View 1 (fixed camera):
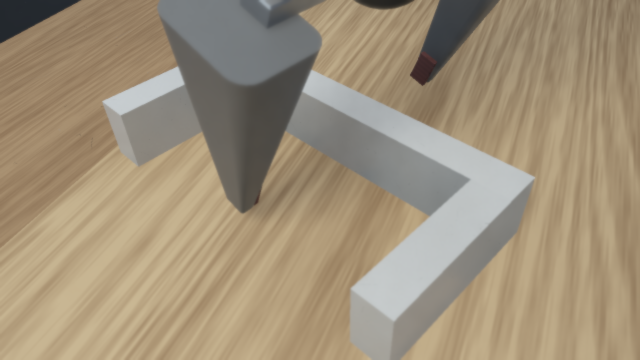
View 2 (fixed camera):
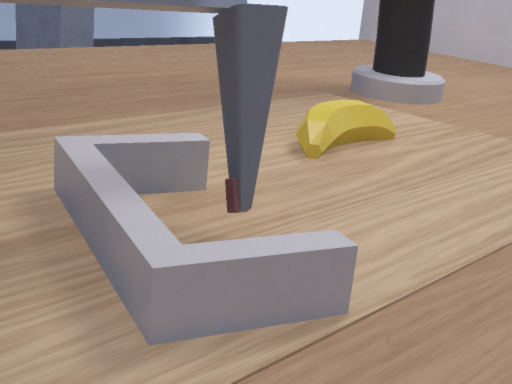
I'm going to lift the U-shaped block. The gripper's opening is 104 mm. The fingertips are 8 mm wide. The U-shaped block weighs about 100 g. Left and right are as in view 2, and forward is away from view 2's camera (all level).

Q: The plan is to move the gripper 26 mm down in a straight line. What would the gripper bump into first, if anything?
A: The table
